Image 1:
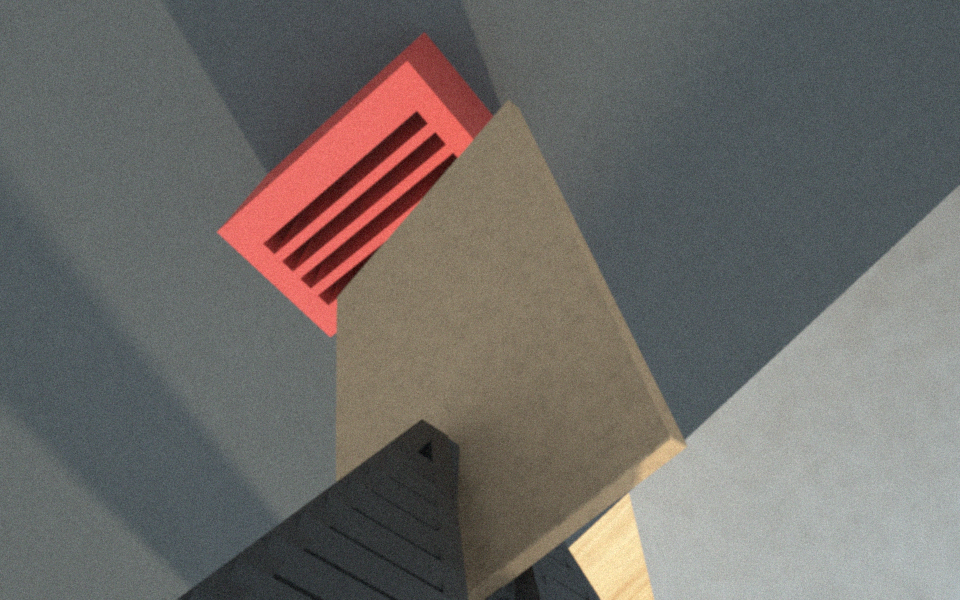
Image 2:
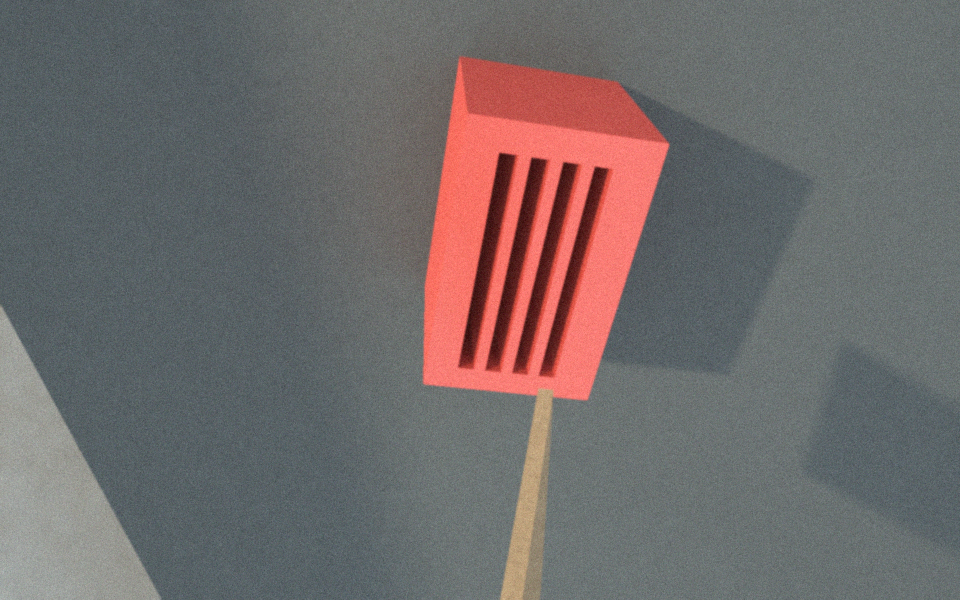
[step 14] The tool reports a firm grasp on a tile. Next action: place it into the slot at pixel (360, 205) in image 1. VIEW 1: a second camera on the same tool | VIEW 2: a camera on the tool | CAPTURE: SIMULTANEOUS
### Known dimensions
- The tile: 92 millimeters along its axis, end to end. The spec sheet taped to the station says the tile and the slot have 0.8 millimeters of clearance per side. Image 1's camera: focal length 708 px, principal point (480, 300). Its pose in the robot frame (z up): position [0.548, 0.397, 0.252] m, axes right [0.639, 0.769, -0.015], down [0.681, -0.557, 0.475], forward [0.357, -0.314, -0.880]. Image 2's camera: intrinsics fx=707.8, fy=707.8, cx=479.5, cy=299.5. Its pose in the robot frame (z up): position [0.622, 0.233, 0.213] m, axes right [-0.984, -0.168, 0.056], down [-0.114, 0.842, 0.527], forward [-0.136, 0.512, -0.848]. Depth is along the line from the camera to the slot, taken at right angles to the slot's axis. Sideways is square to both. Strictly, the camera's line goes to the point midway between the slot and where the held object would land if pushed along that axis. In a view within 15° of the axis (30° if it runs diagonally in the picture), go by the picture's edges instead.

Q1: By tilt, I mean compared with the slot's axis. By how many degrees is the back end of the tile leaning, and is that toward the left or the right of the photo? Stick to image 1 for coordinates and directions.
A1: 13°, toward the right.

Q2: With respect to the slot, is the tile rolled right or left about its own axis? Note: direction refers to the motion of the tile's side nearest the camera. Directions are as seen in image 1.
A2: left

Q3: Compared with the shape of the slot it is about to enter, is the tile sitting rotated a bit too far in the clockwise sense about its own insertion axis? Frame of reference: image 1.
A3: No

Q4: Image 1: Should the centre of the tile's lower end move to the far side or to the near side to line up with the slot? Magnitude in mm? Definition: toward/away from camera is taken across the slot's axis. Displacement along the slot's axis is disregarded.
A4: far side, 25.1 mm

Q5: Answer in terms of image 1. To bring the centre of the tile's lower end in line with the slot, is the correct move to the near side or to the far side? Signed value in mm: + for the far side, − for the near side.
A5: 25.1

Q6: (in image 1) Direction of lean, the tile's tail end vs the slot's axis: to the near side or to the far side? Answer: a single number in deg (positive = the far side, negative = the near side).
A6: 5

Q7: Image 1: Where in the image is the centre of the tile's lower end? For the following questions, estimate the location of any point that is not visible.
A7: (421, 209)

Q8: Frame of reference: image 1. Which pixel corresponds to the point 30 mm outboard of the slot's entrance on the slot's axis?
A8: (341, 246)

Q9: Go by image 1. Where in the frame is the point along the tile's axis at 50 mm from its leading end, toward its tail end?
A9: (448, 358)

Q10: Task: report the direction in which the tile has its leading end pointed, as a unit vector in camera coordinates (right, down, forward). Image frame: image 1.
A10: [-0.15, -0.61, 0.78]

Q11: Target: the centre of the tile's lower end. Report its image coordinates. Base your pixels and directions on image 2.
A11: (539, 498)

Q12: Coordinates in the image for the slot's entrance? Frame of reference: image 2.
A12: (544, 278)

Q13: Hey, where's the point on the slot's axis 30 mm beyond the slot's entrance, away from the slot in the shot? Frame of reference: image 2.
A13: (561, 345)

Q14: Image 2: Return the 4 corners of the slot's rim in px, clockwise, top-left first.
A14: (563, 161), (582, 164), (528, 375), (511, 373)

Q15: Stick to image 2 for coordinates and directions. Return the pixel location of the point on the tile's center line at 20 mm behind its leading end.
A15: (528, 573)

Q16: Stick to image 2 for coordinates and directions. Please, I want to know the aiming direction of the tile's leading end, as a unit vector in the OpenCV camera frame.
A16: [0.18, -0.51, 0.84]

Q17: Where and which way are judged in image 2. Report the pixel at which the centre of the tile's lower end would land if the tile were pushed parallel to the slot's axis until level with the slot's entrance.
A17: (517, 366)

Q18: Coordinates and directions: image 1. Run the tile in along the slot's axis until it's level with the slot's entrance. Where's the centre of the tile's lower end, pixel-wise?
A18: (436, 147)
